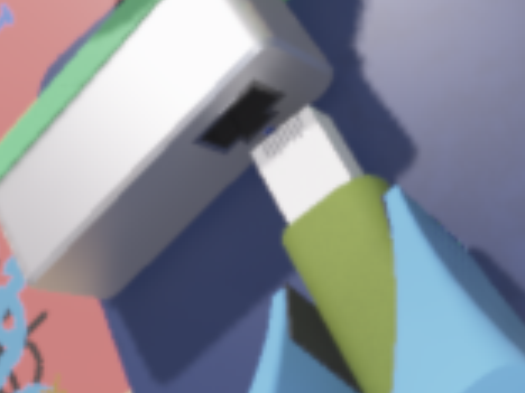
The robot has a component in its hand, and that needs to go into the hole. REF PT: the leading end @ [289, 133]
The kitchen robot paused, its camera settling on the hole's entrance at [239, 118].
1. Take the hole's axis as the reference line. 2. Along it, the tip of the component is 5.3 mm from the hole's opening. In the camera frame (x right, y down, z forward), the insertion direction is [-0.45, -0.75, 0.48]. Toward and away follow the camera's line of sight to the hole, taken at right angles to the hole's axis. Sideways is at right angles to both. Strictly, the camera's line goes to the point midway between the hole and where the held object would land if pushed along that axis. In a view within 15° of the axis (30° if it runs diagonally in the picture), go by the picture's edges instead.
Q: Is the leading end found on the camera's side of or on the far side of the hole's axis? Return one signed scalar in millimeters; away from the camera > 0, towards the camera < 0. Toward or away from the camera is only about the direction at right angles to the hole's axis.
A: +3
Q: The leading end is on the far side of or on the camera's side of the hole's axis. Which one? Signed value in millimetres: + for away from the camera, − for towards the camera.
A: +3
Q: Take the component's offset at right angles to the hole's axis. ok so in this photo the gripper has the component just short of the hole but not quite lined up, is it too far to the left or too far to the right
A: too far to the right
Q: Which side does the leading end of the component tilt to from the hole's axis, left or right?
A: right
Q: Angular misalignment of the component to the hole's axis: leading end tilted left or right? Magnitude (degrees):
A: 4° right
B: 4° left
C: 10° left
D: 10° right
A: A
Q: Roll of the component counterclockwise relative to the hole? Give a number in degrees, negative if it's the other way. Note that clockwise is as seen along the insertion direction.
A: -2
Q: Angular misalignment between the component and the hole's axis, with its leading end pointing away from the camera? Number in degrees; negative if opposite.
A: -2
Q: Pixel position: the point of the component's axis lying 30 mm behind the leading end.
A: [381, 294]
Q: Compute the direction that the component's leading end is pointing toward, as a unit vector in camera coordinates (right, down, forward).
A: [-0.41, -0.80, 0.44]
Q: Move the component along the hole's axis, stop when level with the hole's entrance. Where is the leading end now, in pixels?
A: [273, 109]
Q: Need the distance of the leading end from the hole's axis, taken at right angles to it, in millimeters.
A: 6 mm
